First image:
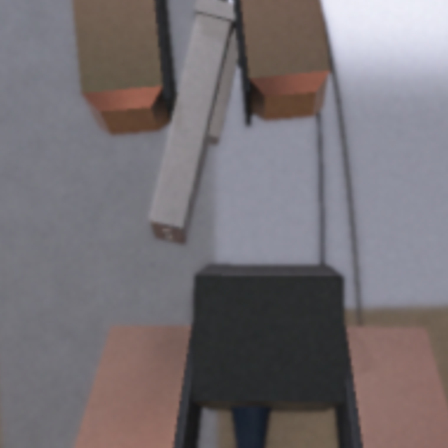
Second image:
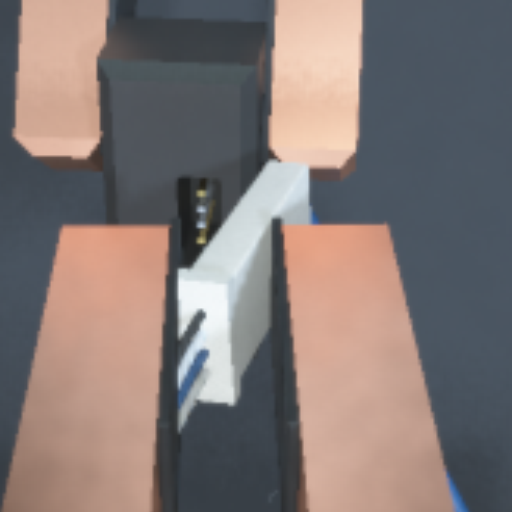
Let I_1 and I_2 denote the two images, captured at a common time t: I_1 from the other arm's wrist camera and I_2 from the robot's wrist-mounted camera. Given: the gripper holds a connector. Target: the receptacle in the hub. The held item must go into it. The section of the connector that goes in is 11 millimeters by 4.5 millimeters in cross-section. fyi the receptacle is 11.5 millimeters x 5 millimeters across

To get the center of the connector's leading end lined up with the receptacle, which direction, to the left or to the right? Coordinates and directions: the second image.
Left
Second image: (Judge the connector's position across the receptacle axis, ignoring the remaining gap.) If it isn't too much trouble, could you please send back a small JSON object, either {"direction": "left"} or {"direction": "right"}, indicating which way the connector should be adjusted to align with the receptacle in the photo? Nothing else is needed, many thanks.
{"direction": "left"}
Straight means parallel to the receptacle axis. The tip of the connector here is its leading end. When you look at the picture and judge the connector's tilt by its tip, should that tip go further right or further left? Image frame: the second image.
The tip should go further left.
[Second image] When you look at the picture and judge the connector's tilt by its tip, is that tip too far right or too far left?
The tip is too far right.
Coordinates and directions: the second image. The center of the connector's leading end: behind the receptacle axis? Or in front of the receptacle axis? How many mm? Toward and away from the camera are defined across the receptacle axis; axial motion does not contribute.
In front, 7 mm
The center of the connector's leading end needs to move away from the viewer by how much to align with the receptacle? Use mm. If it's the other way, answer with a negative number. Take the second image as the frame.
7
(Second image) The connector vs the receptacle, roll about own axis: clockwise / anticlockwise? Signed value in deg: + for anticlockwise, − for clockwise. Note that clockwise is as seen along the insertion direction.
3
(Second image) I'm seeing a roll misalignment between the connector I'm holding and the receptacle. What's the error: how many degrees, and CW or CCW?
3° CCW
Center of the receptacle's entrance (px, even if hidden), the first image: (251, 286)
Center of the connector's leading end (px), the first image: (167, 234)
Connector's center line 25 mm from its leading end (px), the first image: (211, 47)
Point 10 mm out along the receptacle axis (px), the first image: (252, 211)
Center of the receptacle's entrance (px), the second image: (199, 223)
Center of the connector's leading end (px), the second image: (290, 208)
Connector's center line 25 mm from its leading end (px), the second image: (216, 322)
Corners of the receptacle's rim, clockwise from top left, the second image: (176, 176), (220, 178), (222, 268), (179, 267)
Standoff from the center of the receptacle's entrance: 6 mm
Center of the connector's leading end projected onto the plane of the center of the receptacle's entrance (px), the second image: (293, 185)
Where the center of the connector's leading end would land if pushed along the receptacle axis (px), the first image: (167, 279)
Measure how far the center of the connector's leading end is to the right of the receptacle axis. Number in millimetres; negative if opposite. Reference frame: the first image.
-11
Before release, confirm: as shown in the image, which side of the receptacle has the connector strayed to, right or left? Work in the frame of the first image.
Left
